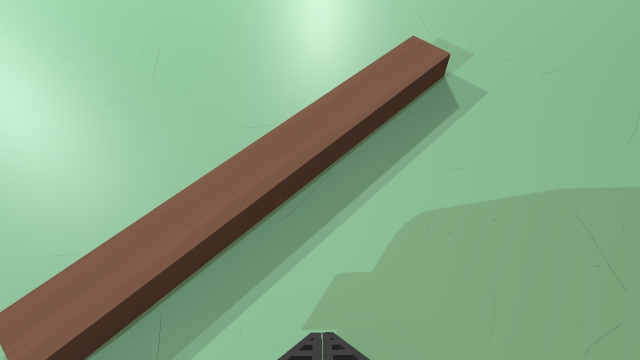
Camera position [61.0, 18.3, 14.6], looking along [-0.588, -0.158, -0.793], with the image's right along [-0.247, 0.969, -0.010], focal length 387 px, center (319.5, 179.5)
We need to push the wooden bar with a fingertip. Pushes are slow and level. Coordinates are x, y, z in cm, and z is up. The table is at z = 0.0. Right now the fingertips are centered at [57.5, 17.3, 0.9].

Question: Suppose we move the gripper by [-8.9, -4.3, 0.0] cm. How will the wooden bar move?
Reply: It slides along with almost no turn.

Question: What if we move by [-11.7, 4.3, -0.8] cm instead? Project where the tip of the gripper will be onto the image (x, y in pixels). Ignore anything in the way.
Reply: [459, 137]

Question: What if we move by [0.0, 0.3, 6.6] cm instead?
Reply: [337, 253]
